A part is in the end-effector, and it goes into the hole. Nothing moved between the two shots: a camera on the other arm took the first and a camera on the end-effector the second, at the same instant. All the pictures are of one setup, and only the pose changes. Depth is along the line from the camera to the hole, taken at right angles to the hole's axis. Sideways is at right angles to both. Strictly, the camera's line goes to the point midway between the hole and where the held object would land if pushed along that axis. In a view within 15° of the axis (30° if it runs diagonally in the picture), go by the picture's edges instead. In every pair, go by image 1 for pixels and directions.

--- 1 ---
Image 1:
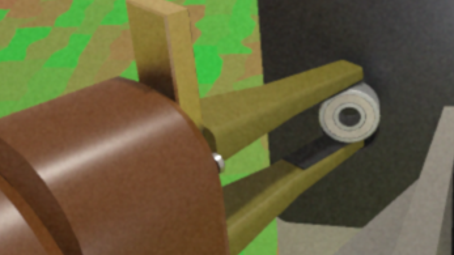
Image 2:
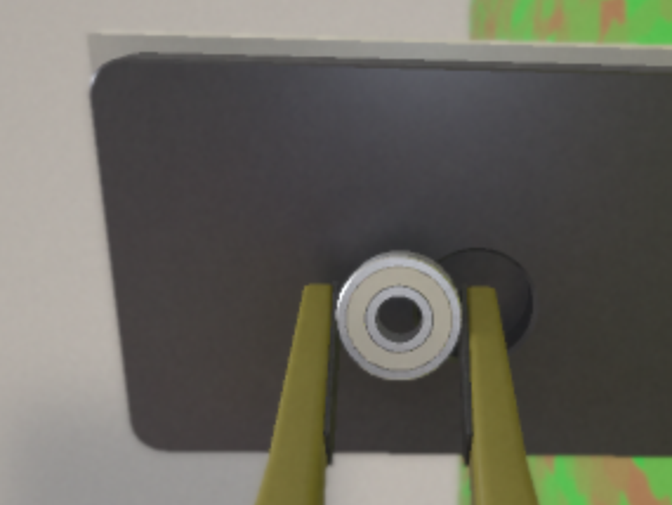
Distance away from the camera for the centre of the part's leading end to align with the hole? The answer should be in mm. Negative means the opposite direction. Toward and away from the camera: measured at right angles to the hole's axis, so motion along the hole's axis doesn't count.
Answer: 12

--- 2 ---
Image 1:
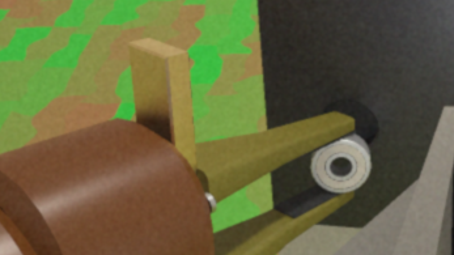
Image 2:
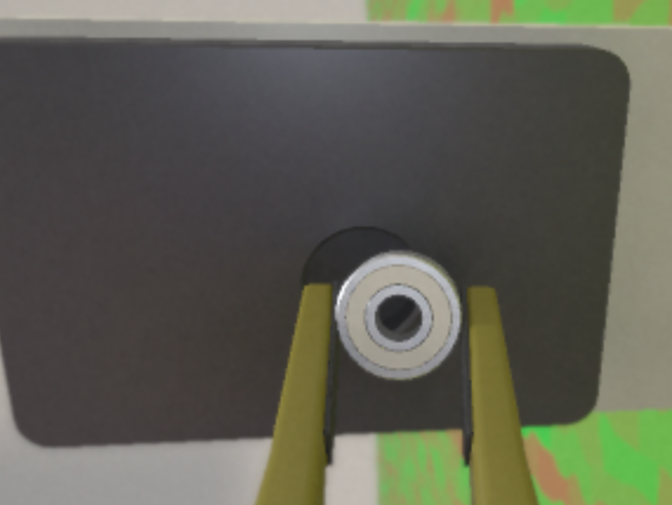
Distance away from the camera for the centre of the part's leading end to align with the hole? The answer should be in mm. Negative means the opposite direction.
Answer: -5

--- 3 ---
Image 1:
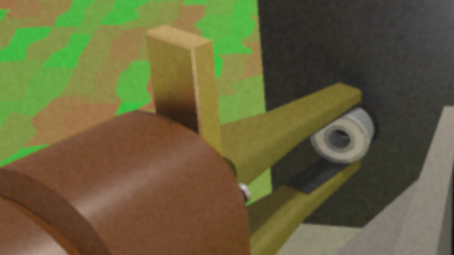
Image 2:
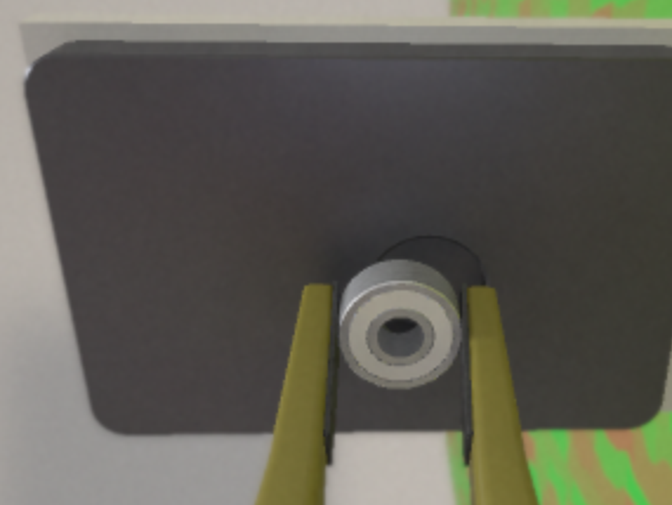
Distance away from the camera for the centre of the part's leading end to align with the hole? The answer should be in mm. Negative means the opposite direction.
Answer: 5

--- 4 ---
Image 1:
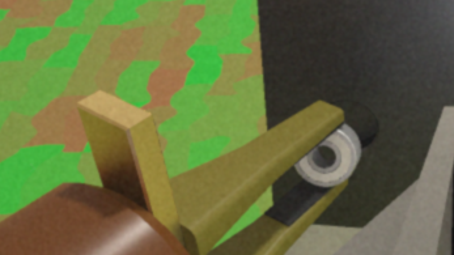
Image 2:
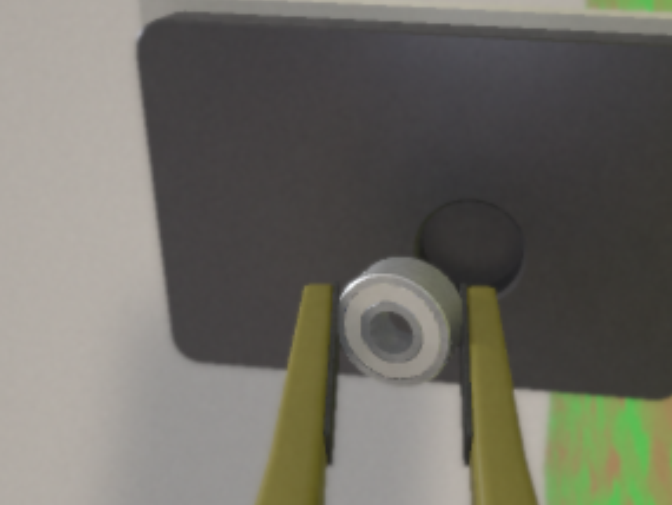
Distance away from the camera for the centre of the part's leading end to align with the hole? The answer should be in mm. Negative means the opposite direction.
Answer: 7

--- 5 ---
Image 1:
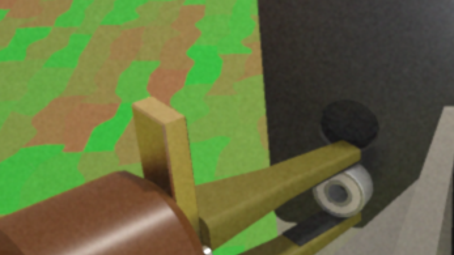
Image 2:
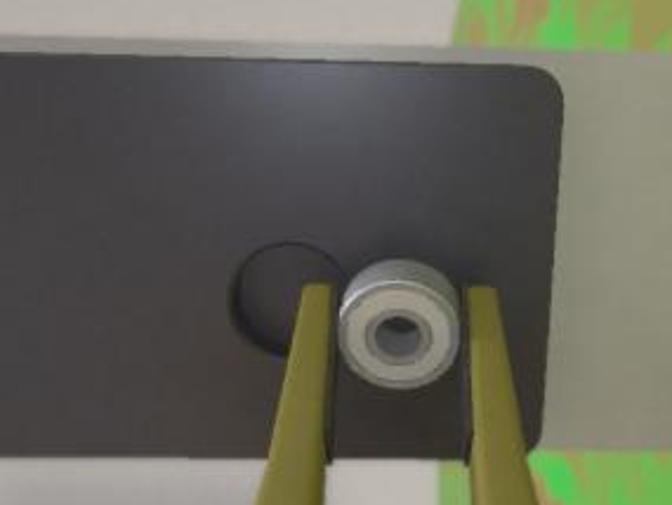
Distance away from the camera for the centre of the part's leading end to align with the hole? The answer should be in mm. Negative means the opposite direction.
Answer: -16
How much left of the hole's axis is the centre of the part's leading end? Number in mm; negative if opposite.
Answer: -6
